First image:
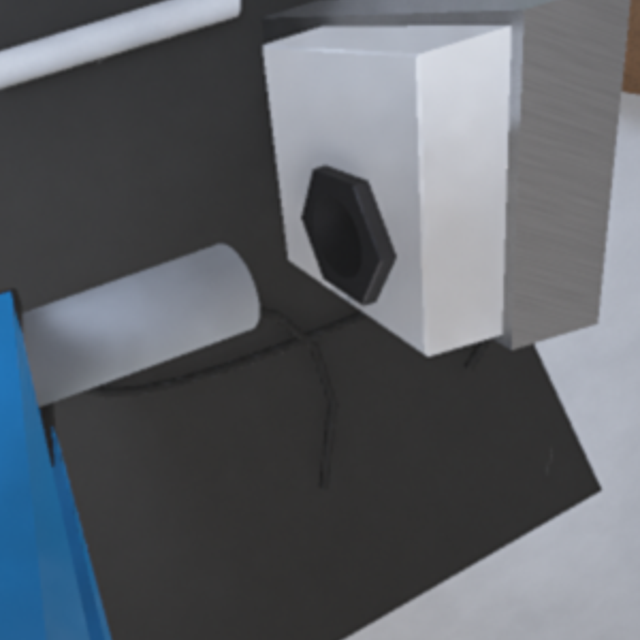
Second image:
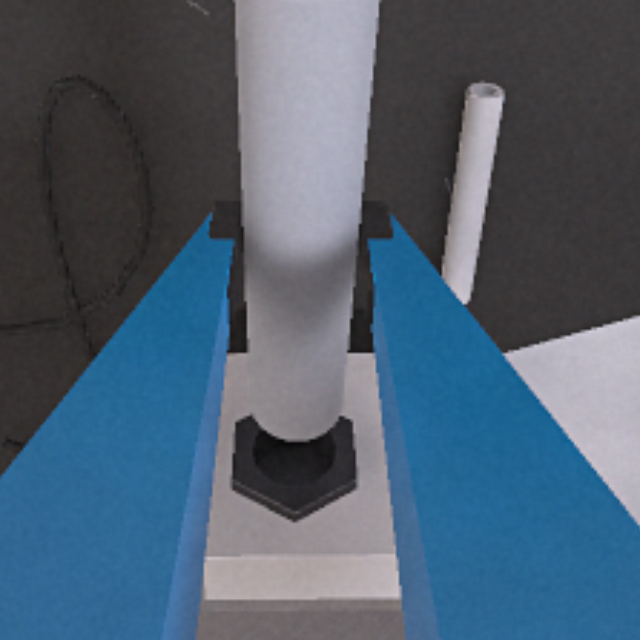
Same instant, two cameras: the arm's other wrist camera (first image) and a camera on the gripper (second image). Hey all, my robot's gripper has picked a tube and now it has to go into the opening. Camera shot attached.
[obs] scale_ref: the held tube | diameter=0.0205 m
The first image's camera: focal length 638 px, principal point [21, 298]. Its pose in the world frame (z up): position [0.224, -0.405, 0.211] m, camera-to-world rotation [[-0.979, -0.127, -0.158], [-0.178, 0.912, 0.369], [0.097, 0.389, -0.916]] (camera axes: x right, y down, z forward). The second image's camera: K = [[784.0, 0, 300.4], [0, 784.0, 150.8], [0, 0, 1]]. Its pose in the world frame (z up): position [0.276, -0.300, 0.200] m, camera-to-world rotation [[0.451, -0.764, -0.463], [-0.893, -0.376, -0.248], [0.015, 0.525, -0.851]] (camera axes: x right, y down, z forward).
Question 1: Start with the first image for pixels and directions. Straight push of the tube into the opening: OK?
No. Tilt the tube's rear end 2.7° toward the top of the picture and 6.6° further from the camera, pivoting on its tip. Shift the tube 4.1 mm toward the top of the picture and 8.7 mm further from the camera. Then slide it straight in.
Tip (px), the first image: [233, 286]
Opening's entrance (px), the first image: [336, 237]
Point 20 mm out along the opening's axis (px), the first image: [255, 261]
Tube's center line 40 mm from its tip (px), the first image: [69, 345]
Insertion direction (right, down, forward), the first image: [0.96, -0.29, -0.02]
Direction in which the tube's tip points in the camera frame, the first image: [0.94, -0.33, 0.09]
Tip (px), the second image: [296, 398]
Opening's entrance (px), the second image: [294, 449]
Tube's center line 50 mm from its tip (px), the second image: [300, 236]
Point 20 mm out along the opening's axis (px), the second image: [294, 393]
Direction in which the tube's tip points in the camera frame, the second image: [-0.02, 0.78, 0.63]
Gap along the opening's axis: 29.5 mm
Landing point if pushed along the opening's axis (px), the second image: [296, 482]
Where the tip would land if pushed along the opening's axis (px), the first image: [359, 248]
